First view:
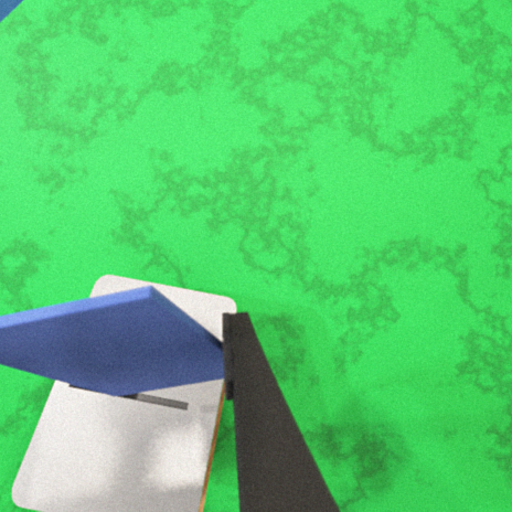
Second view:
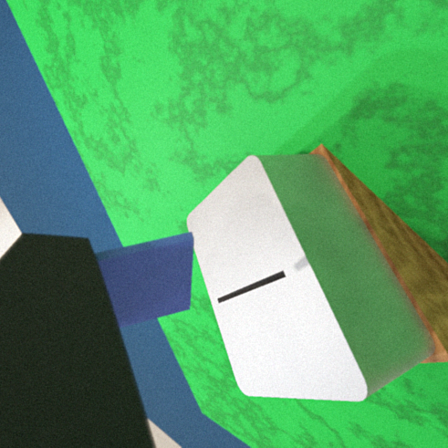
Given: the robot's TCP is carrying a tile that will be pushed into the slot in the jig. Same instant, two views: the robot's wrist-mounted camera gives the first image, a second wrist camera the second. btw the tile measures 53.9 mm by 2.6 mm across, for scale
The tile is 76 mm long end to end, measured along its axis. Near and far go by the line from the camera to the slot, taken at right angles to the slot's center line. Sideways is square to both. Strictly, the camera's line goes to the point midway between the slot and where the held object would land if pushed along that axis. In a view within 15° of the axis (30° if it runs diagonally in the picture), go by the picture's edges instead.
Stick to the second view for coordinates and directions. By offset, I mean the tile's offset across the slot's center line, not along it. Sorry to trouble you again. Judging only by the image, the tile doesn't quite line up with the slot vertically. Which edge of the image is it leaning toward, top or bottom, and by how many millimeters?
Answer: Top, 9.5 mm
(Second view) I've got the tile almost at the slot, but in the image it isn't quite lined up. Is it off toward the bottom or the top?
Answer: top
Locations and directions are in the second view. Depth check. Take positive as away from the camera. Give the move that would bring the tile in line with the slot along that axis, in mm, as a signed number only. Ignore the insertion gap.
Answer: +25.4
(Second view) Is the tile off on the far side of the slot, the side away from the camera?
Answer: No
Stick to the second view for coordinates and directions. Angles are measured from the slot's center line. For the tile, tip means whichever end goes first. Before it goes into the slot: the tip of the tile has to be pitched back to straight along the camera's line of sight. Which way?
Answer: Away from the lens
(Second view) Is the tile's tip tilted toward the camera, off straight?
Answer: Yes.
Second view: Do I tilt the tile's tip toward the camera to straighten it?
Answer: No.
